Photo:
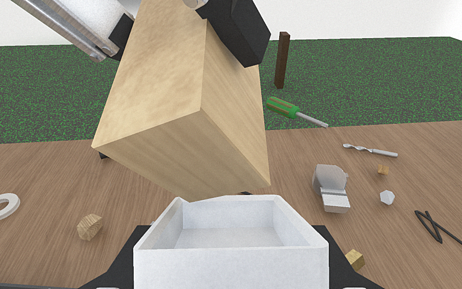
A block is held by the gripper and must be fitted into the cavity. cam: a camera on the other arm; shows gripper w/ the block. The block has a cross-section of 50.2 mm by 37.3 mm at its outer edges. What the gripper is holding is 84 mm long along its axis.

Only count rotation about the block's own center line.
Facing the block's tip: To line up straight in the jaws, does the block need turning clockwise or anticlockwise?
Anticlockwise
